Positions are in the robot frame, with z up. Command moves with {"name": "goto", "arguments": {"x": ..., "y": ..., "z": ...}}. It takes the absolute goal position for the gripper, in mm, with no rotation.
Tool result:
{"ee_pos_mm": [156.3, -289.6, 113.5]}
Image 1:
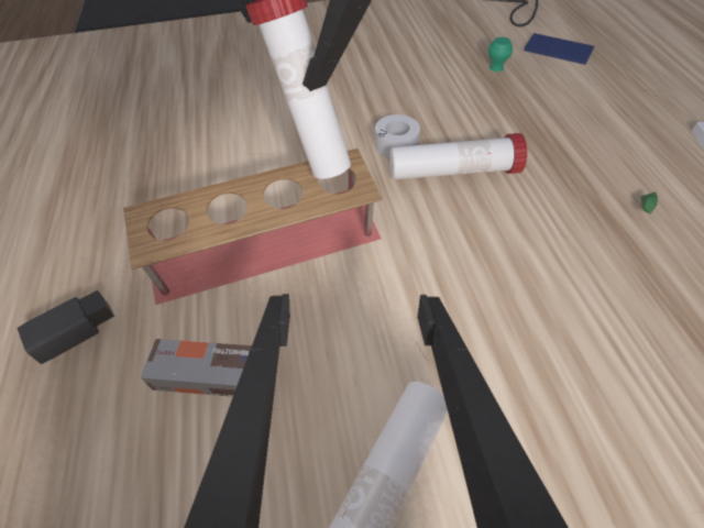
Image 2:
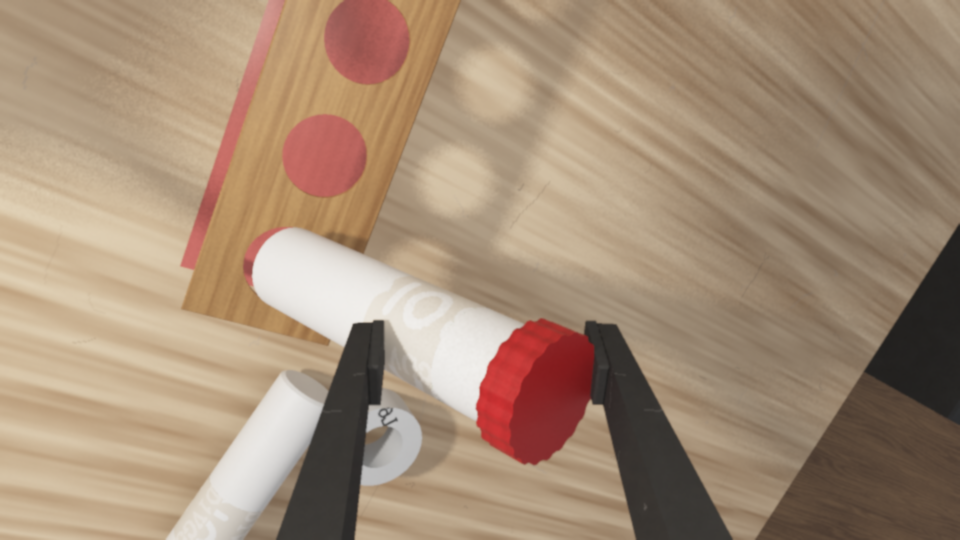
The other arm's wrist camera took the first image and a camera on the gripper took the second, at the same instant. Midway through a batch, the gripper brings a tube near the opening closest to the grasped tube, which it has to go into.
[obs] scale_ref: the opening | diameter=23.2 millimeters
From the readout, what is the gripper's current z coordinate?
113.5
